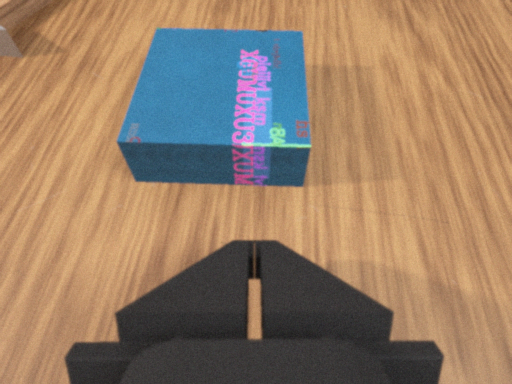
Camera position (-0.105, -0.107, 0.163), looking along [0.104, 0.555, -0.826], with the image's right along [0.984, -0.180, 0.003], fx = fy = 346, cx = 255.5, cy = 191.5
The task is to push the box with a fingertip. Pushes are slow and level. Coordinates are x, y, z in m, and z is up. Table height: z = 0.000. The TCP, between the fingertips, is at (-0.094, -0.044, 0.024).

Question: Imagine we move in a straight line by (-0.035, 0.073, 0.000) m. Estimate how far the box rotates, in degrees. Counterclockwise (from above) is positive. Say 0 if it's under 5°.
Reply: -12
